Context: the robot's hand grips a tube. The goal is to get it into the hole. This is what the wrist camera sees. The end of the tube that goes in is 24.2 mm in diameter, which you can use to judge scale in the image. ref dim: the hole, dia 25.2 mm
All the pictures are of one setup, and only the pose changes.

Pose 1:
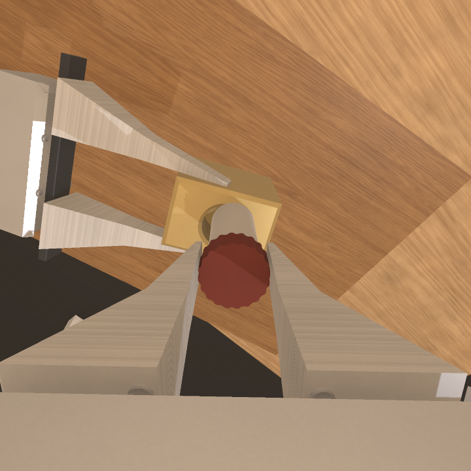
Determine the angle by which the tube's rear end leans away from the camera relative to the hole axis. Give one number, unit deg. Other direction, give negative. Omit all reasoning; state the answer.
0
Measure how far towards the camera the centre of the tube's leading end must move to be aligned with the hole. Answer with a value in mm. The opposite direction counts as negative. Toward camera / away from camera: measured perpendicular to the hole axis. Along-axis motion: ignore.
-3.6
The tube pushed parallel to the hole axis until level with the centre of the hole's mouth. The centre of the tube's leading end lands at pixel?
x=232, y=222
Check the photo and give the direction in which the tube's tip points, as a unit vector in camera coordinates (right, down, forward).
[-0.02, -0.36, 0.93]

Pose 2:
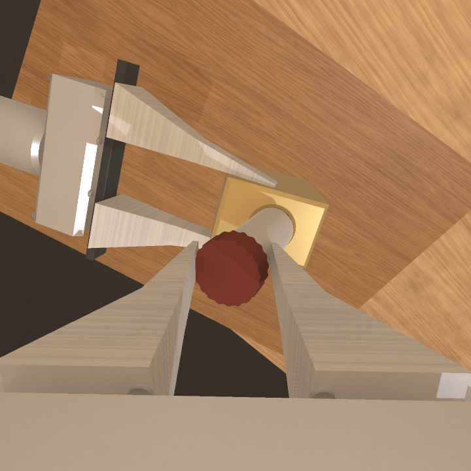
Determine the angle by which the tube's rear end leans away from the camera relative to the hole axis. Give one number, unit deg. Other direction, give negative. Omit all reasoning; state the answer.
-7
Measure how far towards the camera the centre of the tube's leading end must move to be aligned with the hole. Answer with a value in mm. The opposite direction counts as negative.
-2.9
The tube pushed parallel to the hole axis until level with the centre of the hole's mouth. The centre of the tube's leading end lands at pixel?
x=271, y=223
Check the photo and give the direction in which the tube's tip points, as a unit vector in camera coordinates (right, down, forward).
[0.37, -0.29, 0.88]

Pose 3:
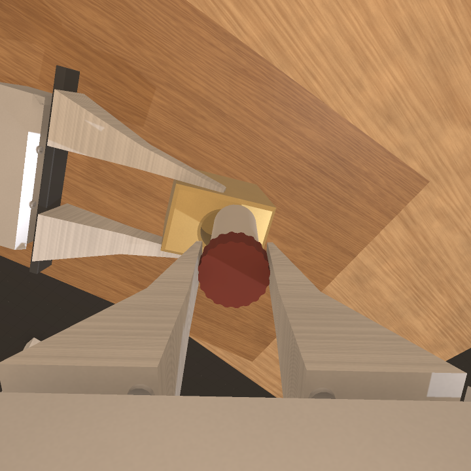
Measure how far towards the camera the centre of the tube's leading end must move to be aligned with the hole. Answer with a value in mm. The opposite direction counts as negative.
-5.3
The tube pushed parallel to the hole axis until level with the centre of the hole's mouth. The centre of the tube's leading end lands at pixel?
x=232, y=219
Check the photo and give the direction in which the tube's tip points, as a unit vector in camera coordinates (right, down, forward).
[0.01, -0.33, 0.94]

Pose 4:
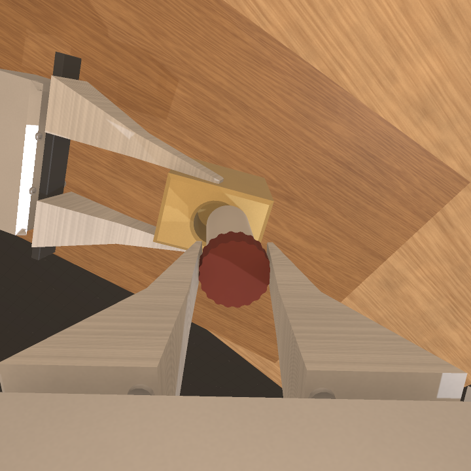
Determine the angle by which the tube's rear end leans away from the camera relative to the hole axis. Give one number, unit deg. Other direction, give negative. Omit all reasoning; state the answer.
-1
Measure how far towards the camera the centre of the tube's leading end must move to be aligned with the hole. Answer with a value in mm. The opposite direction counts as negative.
-0.7
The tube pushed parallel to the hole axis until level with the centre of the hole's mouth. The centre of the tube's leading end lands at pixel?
x=227, y=224
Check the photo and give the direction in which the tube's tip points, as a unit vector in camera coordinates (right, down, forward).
[-0.06, -0.32, 0.94]

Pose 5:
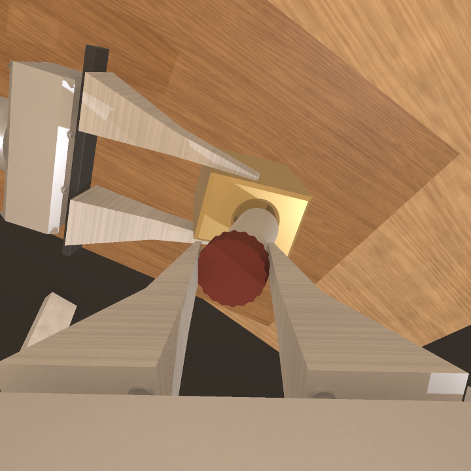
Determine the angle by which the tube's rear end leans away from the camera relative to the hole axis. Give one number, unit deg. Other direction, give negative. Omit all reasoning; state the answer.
-14
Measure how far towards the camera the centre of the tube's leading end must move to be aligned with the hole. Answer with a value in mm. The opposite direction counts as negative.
0.2
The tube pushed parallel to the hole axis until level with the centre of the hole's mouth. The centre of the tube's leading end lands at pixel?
x=255, y=221
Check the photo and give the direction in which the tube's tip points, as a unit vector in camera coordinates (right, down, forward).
[0.22, -0.29, 0.93]

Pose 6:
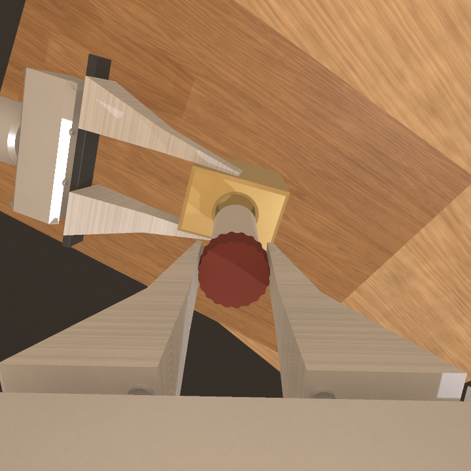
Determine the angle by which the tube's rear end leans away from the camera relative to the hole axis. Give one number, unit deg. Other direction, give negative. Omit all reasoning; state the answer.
0
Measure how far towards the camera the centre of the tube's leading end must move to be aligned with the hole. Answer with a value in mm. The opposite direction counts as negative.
0.0
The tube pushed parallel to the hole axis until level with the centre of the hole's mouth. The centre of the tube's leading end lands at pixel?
x=235, y=214
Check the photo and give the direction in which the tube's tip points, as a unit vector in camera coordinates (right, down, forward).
[0.01, -0.33, 0.94]

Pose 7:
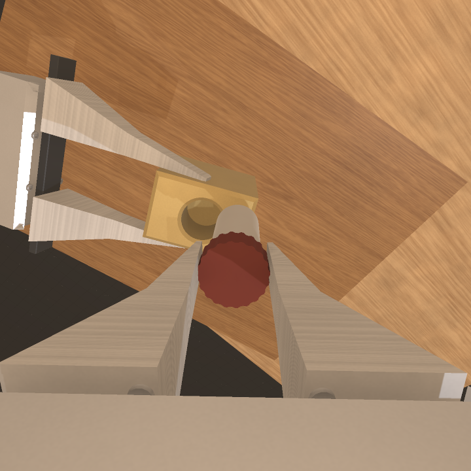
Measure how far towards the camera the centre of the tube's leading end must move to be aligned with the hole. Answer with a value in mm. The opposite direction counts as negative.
-4.8
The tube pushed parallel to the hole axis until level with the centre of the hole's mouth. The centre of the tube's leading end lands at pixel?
x=237, y=219
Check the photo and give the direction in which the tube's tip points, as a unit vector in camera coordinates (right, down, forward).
[0.03, -0.33, 0.94]

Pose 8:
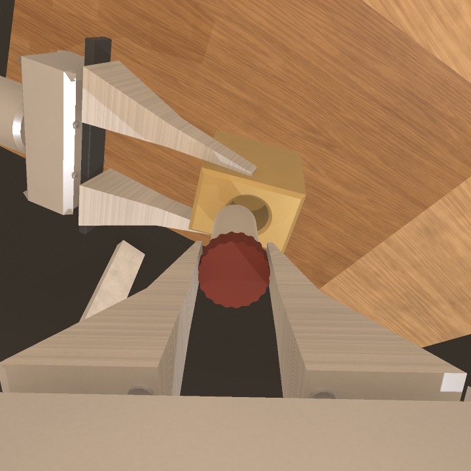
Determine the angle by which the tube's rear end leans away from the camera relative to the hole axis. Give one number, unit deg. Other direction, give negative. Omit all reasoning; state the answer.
-13
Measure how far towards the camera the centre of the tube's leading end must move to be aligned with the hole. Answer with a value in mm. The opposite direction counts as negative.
1.0
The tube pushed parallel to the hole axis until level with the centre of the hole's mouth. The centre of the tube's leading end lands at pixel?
x=236, y=216
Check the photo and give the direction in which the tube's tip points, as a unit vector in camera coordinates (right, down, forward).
[0.01, -0.33, 0.94]
